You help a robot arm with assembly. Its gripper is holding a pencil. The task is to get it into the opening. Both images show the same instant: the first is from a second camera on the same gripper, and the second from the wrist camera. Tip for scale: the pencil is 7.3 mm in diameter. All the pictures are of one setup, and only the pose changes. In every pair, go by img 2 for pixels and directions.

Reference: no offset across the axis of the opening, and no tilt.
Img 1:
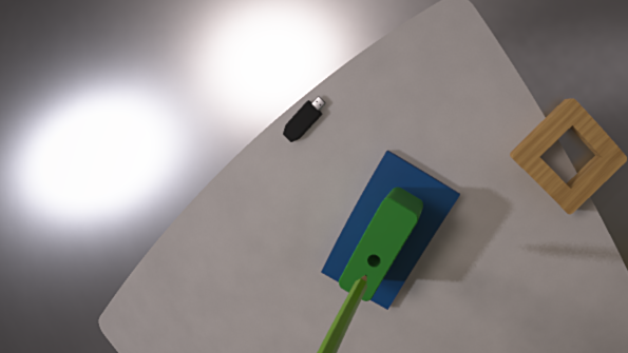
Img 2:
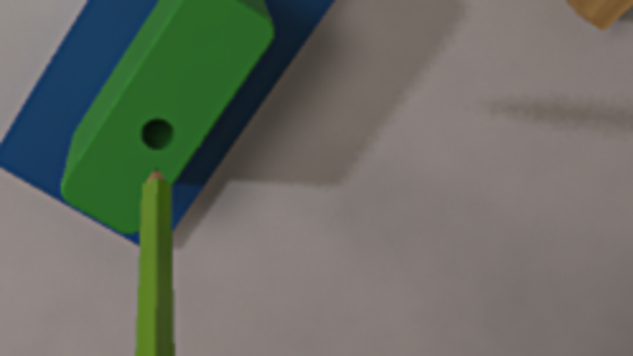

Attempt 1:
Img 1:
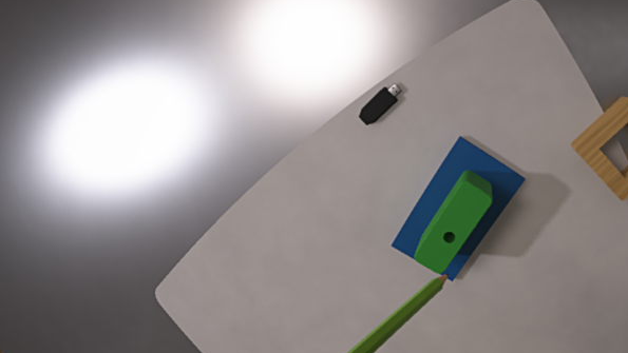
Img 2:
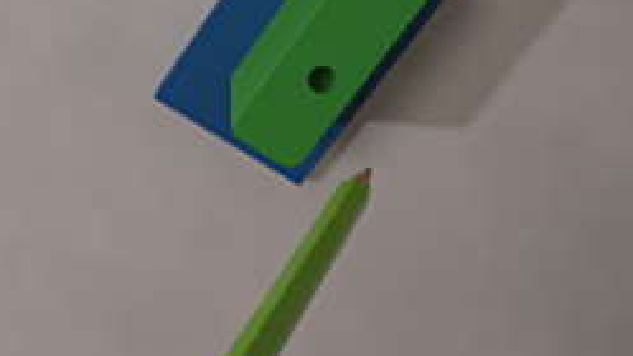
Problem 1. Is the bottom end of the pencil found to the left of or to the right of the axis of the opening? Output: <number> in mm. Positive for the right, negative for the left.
5.6
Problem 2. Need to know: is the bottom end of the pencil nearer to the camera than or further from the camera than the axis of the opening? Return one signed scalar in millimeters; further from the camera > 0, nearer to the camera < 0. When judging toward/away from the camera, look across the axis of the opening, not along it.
-2.7
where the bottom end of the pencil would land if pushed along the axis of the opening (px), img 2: (338, 65)
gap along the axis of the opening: 66.6 mm

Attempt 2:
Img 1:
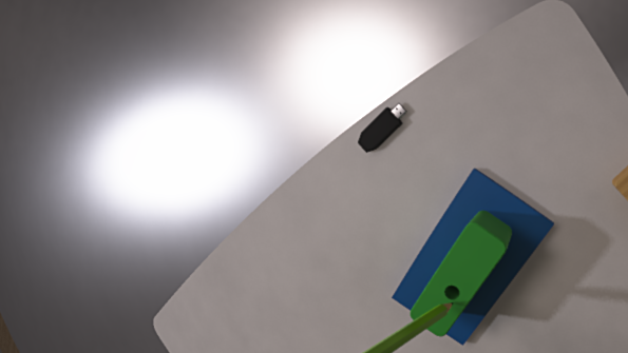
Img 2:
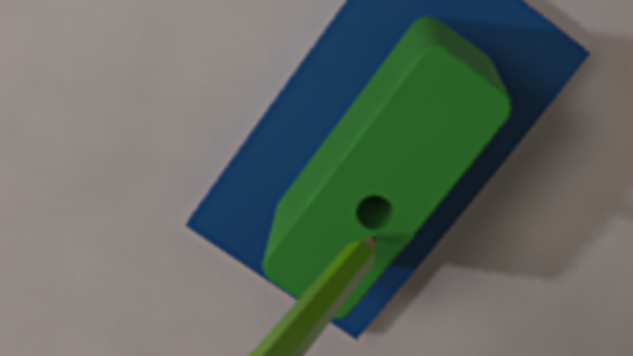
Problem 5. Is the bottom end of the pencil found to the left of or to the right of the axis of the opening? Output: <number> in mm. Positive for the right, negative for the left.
0.0
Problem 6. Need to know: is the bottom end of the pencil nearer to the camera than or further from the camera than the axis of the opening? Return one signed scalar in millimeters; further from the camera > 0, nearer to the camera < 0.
6.1
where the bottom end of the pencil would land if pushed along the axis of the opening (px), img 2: (374, 237)
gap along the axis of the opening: 0.2 mm
